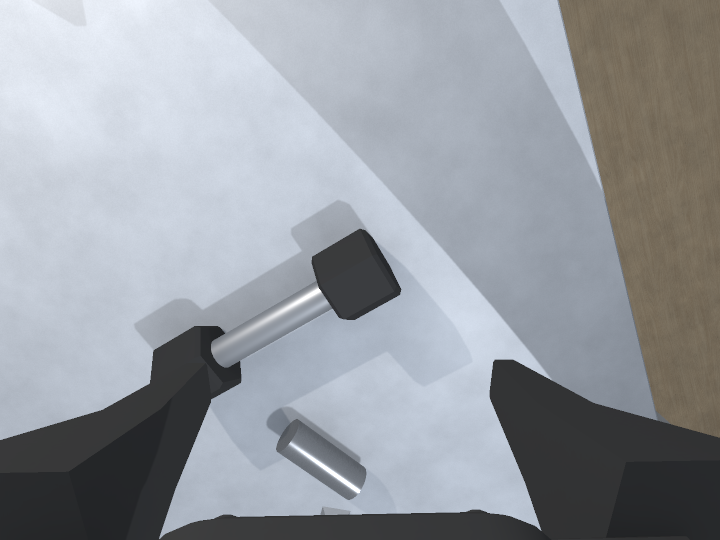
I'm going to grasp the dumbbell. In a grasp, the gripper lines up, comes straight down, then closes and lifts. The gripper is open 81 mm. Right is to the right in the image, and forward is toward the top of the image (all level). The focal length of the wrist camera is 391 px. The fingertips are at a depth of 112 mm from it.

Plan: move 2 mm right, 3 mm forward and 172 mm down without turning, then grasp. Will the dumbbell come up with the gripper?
No.
